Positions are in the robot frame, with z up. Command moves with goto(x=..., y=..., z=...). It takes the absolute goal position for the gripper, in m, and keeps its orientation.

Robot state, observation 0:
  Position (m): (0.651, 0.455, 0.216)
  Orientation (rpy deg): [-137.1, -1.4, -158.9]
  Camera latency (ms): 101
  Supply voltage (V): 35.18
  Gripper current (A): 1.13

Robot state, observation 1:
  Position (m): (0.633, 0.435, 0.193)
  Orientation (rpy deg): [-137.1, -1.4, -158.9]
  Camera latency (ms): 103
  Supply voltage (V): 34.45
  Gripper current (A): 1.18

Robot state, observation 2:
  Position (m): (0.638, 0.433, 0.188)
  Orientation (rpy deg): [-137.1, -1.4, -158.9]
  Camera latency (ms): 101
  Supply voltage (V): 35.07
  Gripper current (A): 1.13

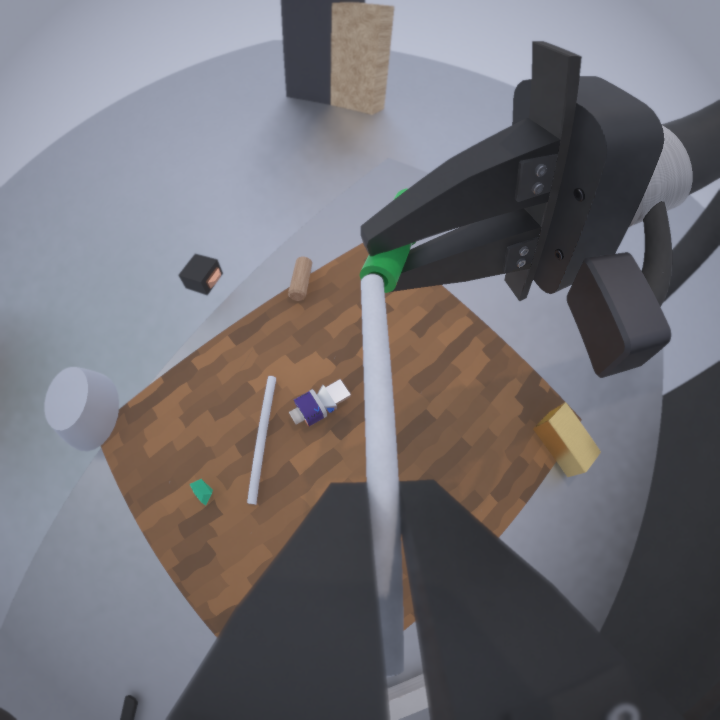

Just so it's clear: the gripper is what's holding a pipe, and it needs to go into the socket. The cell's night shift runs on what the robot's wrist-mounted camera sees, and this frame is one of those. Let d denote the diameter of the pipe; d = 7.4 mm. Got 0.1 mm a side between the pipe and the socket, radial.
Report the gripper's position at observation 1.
(0.633, 0.435, 0.193)

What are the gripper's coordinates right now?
(0.638, 0.433, 0.188)

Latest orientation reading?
[-137.1, -1.4, -158.9]
